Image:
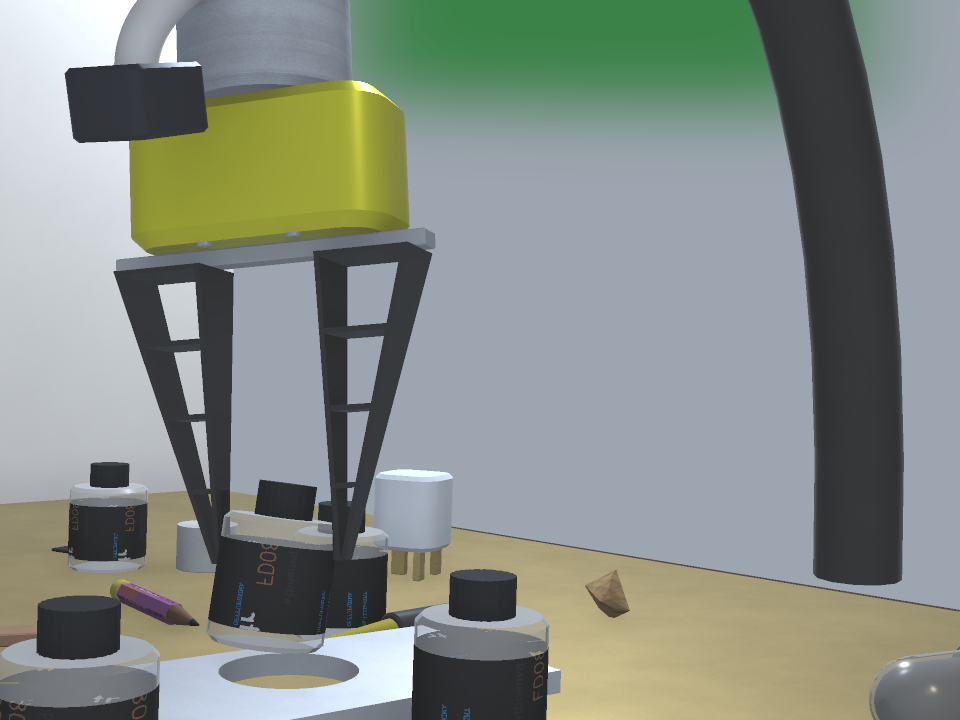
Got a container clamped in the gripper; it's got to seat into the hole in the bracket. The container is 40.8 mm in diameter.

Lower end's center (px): (264, 643)
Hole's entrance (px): (289, 670)
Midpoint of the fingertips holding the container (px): (281, 561)
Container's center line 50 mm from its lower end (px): (285, 501)
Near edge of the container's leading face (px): (264, 651)
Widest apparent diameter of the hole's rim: 140 px
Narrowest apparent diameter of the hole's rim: 36 px
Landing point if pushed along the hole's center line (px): (263, 657)
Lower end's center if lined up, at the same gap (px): (289, 656)

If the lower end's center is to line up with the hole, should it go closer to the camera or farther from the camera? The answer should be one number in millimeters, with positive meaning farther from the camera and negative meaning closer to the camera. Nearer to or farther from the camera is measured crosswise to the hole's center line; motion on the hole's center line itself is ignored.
-17.4

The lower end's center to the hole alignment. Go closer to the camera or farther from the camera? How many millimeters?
Closer, 17.4 mm

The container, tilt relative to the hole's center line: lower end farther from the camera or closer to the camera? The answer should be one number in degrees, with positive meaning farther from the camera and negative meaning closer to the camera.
-5

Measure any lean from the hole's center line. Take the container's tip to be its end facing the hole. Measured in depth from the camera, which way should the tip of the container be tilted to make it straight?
Away from the camera

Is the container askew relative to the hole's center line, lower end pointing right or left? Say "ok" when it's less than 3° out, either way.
Left

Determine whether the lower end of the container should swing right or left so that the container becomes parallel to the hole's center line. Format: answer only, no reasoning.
Right
